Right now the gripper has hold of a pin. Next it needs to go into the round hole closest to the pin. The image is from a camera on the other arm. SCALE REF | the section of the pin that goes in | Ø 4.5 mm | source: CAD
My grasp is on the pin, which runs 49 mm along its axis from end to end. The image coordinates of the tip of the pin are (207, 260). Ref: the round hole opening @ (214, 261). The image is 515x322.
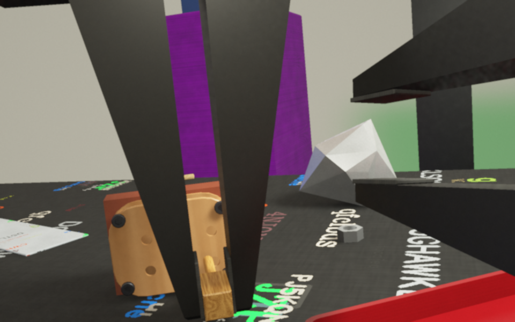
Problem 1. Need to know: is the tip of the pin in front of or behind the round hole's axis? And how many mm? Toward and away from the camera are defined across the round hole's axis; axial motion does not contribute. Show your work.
Tip at (207, 260), round hole at (214, 261)
Gap along the axis ≈ 2.7 mm
Pushed straight in, it lands at (207, 258)
Its miss has a component of 4.9 px toward the viewer
Scale that way ≈ 2.08 px/mm
Offset = 4.9 / 2.08 = 2.4 mm
Final answer: In front, 2.4 mm
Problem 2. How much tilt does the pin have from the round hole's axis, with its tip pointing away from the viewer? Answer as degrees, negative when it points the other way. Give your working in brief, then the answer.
If it were straight, the pin would be seen about 19° from end-on
It's seen about 21° from end-on
Its back end leans 21 - 19 = 2° away from the viewer, so its tip points toward the viewer
Final answer: -2
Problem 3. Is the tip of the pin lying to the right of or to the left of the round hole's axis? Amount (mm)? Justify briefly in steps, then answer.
Tip at (207, 260), round hole at (214, 261)
Gap along the axis ≈ 2.7 mm
Pushed straight in, it lands at (207, 258)
Its miss has a component of 6.4 px to the left
Scale that way ≈ 2.18 px/mm
Offset = 6.4 / 2.18 = 2.9 mm
Final answer: Left, 2.9 mm
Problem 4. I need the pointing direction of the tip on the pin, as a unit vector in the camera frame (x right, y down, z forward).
[-0.17, -0.17, 0.97]
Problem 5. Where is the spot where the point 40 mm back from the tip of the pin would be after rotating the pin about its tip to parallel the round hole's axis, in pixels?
(215, 293)
